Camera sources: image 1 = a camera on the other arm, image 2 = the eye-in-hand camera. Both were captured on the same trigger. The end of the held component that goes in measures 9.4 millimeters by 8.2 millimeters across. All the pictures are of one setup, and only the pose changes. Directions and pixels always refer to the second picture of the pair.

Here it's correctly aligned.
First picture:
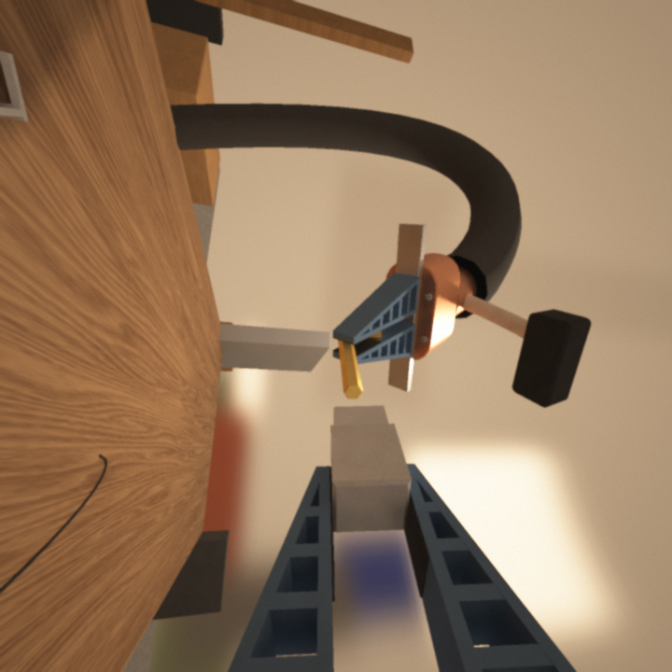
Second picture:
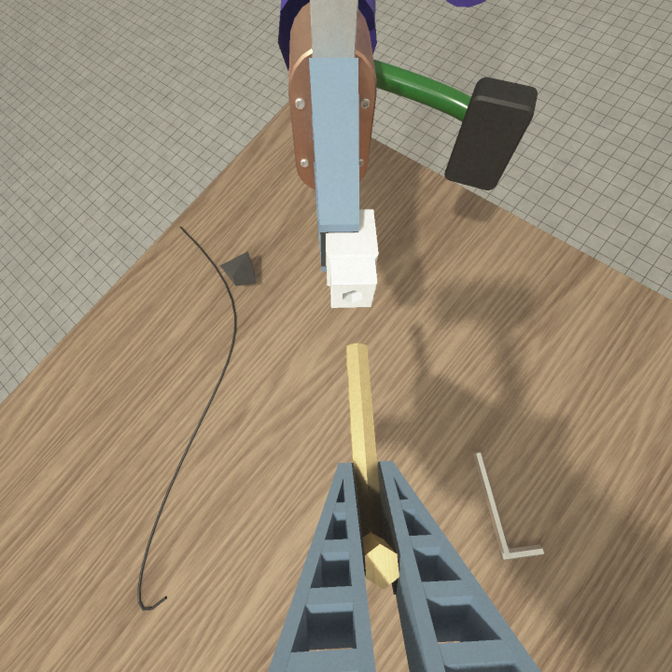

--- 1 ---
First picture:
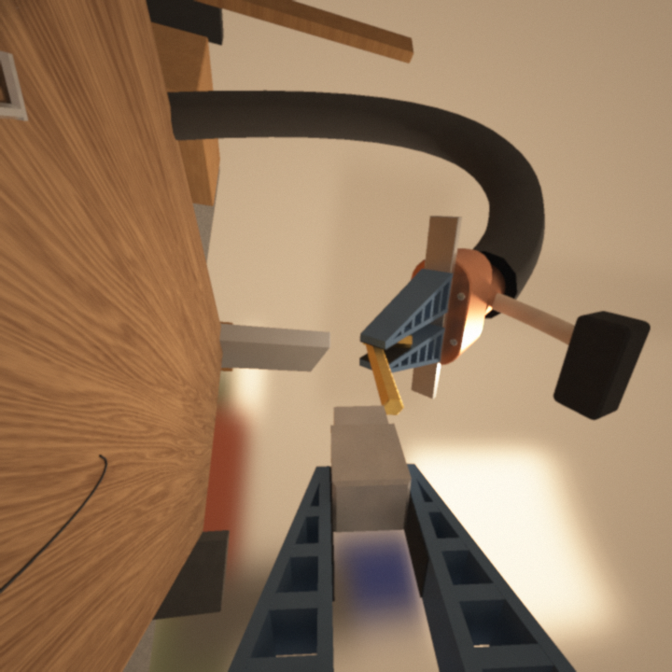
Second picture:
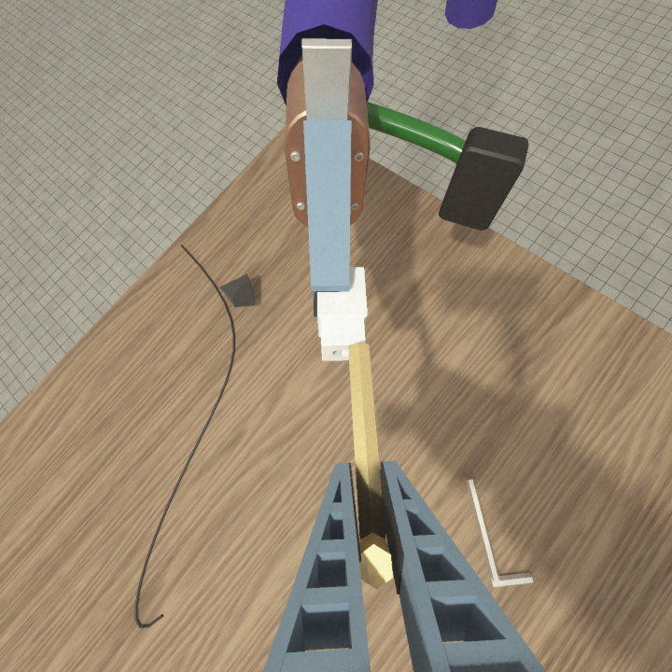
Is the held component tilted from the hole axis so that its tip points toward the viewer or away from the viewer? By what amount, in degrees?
0 degrees
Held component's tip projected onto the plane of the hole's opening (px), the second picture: (358, 340)
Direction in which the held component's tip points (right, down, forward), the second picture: [-0.04, -0.91, 0.40]
